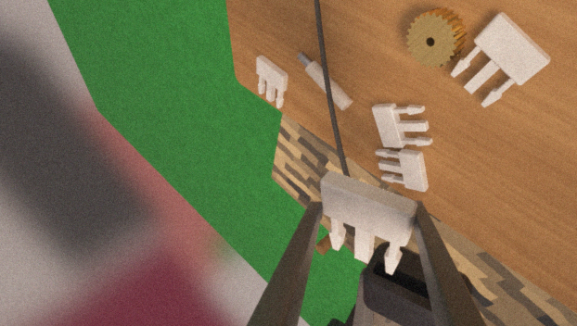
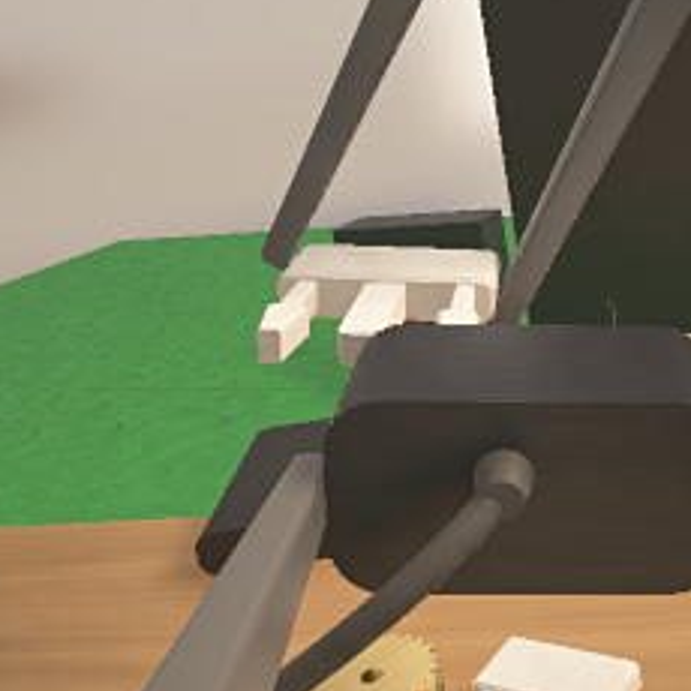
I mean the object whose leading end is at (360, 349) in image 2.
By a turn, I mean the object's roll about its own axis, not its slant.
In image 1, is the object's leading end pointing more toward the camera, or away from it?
Away
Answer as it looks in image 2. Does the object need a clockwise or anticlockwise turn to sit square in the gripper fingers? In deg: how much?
Clockwise, 25 deg
